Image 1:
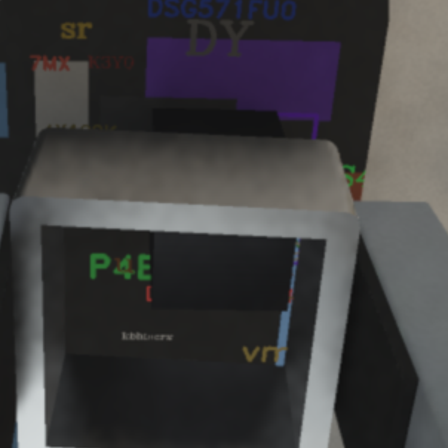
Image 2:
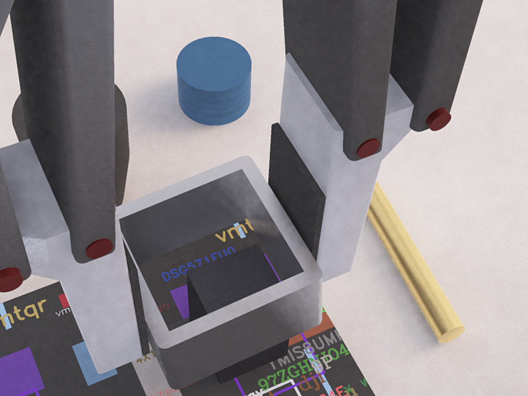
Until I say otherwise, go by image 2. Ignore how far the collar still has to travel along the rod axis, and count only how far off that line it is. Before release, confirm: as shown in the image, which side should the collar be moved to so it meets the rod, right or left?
Right
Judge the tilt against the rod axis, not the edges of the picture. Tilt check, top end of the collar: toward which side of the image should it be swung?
Right
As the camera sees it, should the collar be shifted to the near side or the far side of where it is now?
the far side
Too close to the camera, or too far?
Too close.
